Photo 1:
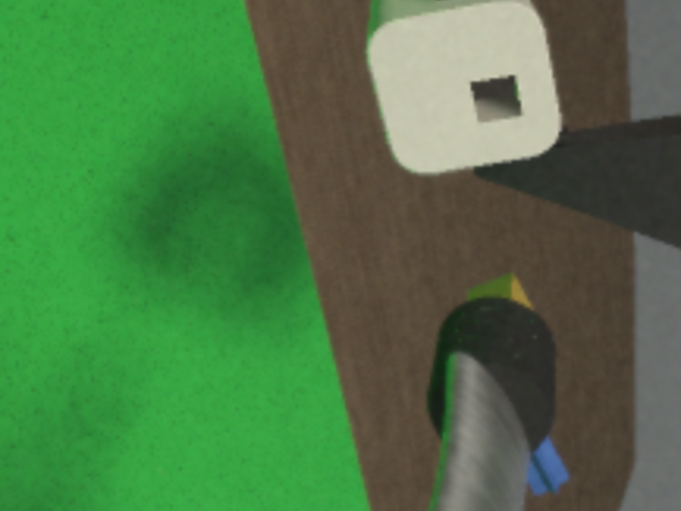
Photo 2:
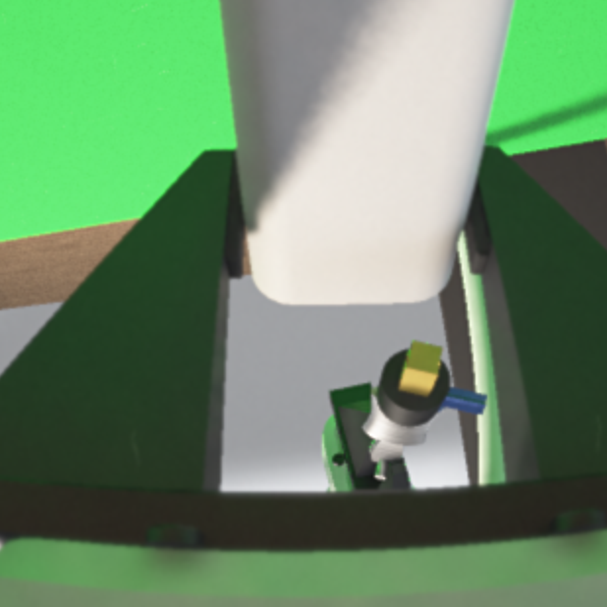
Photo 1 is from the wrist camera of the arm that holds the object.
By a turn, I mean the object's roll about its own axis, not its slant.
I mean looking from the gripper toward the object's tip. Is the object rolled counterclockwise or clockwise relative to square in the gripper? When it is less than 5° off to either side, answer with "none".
Counterclockwise
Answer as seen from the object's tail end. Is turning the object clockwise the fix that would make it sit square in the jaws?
Yes
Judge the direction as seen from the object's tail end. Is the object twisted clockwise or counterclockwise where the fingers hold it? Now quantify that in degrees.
Counterclockwise, 28°
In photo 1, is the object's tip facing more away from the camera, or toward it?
Away
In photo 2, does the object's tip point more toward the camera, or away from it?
Toward
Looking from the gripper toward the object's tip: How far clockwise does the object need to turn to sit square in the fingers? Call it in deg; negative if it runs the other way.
+28
